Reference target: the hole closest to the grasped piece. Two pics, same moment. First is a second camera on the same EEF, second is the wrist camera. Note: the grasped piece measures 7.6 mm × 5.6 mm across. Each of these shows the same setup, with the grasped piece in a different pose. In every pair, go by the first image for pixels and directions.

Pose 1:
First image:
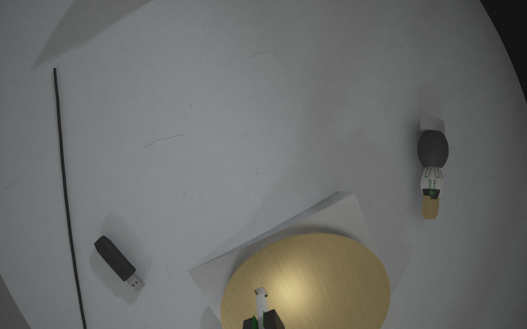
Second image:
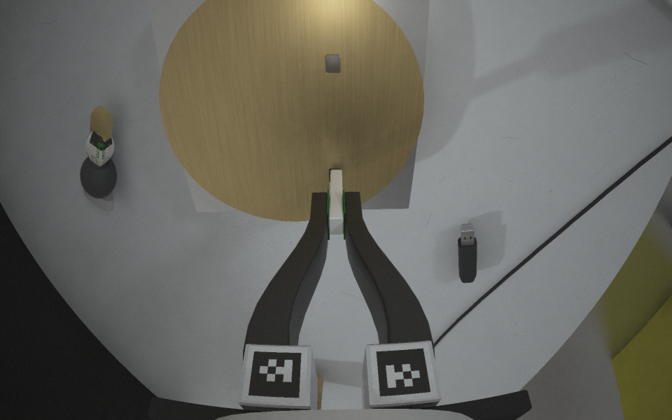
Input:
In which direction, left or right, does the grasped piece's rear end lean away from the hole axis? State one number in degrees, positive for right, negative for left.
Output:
3.5
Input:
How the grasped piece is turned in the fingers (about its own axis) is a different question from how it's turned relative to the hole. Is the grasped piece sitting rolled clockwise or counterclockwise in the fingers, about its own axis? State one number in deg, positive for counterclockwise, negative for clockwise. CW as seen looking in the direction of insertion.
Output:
-0.1
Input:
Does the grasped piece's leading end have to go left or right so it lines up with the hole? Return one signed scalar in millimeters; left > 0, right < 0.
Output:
0.0
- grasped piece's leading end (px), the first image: (261, 297)
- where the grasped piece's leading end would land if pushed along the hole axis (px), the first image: (261, 295)

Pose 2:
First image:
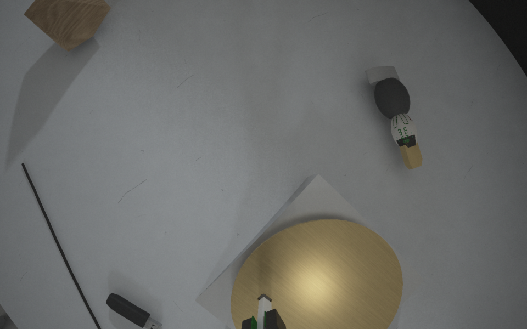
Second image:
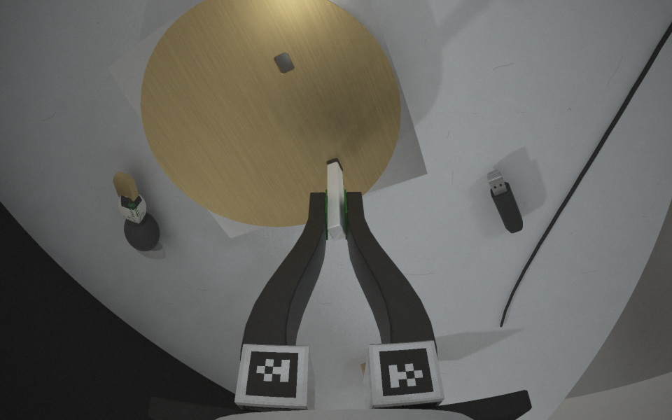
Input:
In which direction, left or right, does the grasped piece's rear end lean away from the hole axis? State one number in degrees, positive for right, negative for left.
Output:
-0.5
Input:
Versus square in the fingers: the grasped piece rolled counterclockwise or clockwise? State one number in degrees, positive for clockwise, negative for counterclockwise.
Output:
-21.3
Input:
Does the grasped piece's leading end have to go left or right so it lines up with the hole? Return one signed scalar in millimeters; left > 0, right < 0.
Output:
0.2
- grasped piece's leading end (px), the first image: (265, 302)
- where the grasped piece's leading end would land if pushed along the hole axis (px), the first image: (265, 300)

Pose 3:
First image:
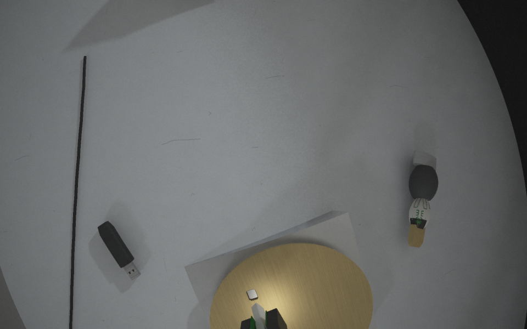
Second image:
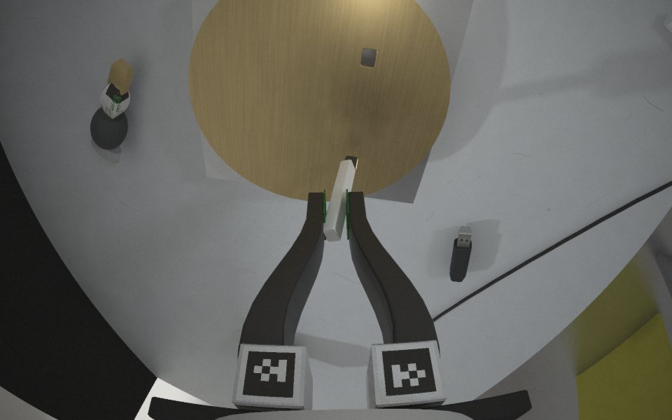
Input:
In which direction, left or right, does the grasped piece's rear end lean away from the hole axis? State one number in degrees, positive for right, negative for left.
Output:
4.7
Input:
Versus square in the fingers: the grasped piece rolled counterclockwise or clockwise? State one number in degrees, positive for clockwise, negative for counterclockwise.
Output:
-19.2
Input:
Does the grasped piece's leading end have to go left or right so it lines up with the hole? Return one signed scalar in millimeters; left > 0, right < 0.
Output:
3.3
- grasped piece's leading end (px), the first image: (257, 308)
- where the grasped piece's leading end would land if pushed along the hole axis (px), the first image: (257, 301)

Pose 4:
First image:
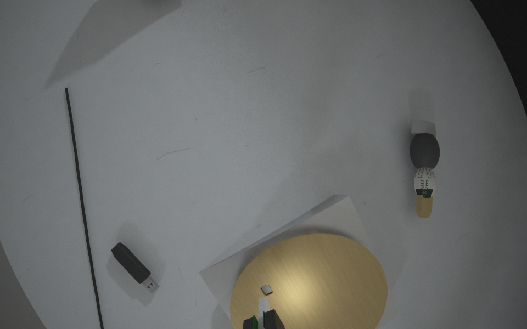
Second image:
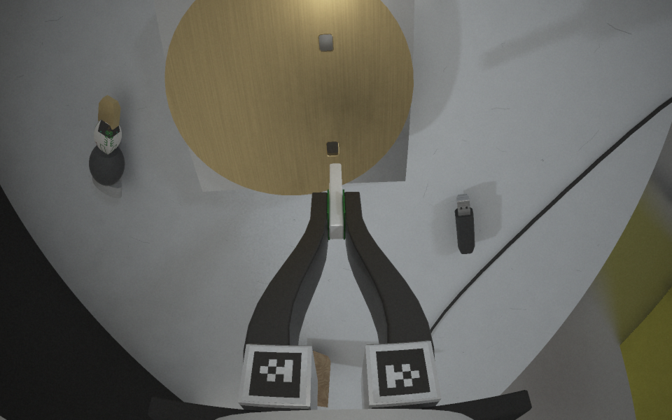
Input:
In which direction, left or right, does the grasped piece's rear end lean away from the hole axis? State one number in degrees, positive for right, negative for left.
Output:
0.0
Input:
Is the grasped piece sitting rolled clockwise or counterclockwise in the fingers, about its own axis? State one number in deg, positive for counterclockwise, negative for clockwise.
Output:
0.0
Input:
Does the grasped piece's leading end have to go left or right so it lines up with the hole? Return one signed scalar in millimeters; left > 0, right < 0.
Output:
-1.9
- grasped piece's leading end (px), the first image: (264, 301)
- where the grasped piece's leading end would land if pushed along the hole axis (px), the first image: (264, 289)

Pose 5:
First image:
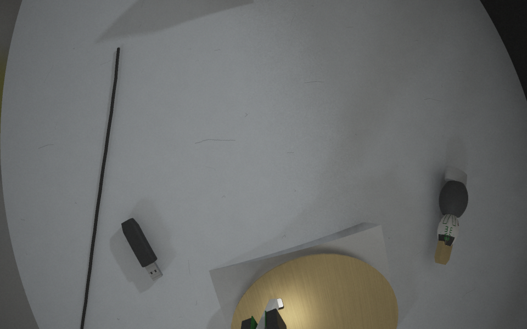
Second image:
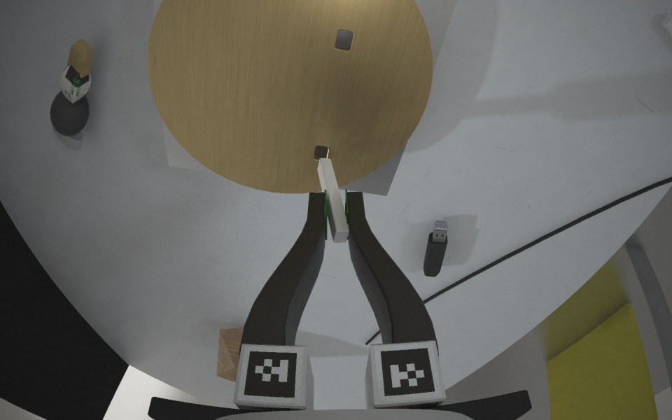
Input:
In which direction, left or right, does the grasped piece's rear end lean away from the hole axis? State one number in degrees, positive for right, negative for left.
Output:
-10.7
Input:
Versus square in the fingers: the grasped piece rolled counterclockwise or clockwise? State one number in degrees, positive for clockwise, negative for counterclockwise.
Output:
12.6
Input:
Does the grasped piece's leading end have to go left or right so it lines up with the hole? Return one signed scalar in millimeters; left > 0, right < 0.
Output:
-2.7
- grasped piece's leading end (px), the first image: (274, 303)
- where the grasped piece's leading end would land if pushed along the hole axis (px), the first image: (274, 301)

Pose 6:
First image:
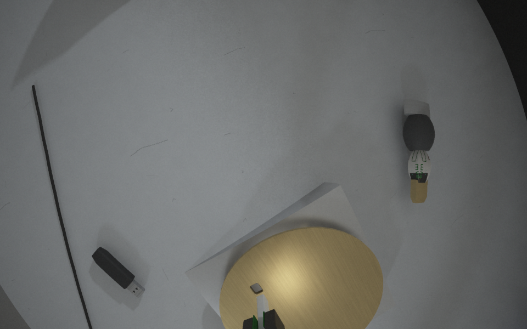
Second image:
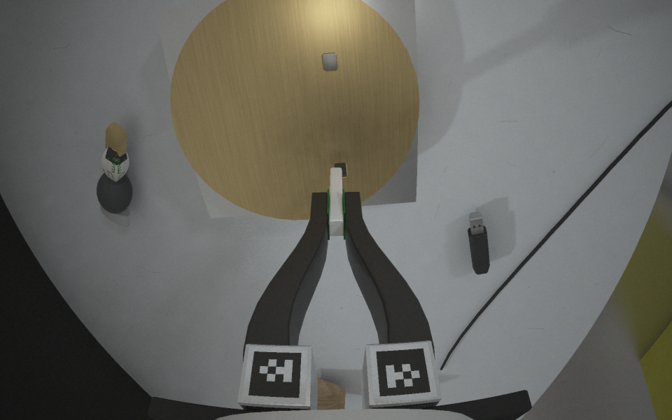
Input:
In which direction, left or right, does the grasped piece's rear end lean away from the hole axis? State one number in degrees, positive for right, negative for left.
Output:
0.0
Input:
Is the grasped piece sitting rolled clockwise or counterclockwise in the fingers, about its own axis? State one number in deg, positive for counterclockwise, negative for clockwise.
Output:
0.0
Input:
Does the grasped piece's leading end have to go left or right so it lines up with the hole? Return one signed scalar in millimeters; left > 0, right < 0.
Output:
3.4
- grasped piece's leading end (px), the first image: (262, 299)
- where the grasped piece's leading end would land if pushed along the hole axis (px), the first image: (261, 291)
